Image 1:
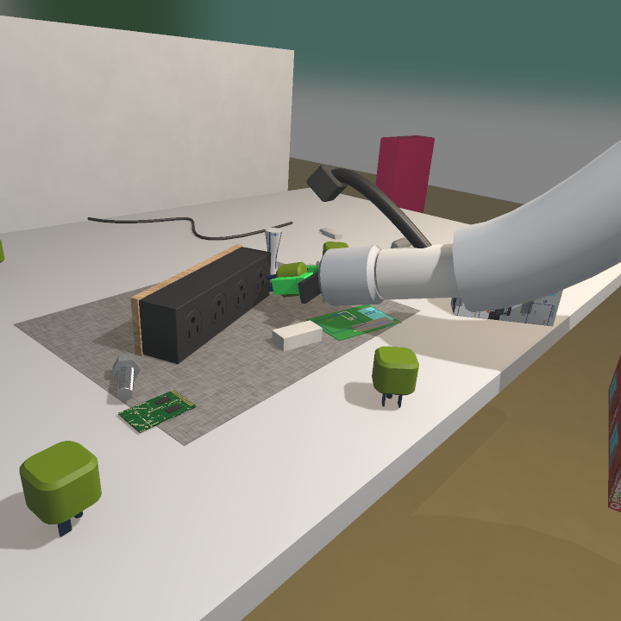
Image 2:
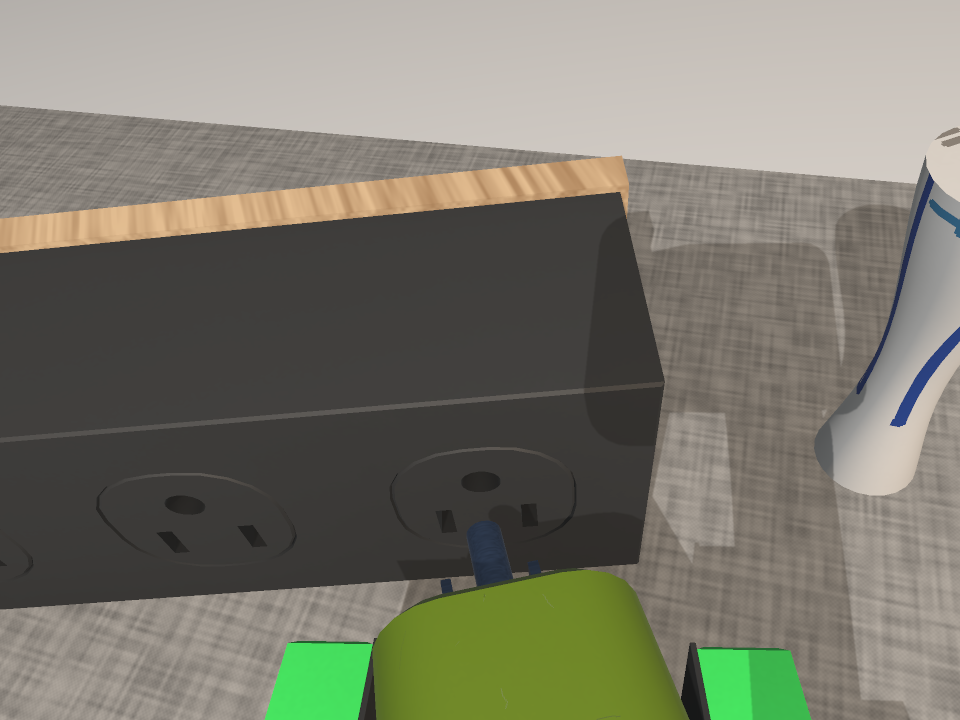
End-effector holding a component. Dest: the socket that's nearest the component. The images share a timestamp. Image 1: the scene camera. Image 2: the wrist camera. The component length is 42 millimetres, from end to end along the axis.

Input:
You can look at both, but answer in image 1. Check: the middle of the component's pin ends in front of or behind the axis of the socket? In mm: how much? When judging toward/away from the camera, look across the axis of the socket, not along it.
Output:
0 mm
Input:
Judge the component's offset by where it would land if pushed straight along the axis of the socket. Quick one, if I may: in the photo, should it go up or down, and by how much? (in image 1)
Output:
Up, 1 mm
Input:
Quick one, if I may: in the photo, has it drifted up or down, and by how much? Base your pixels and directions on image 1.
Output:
Down, 1 mm
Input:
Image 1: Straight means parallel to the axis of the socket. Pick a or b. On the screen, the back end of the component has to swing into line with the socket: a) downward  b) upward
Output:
a
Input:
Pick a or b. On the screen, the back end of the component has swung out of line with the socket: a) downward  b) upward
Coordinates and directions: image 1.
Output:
b
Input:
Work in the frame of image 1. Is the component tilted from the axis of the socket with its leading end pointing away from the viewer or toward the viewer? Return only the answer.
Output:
Toward
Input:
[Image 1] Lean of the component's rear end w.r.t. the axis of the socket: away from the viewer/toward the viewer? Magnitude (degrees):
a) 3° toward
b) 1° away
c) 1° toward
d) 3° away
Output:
d
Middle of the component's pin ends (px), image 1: (267, 282)
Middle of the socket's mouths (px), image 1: (260, 280)
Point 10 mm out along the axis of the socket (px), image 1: (269, 282)
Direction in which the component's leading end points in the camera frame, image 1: [-0.96, 0.11, 0.27]
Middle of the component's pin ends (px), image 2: (487, 559)
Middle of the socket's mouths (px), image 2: (484, 502)
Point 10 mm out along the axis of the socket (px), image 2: (487, 566)
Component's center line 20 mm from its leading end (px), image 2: (516, 686)
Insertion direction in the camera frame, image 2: [-0.03, -0.77, 0.64]
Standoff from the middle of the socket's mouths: 9 mm
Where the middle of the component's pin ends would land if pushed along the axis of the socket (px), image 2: (485, 504)
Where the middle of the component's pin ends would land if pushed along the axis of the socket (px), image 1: (260, 281)
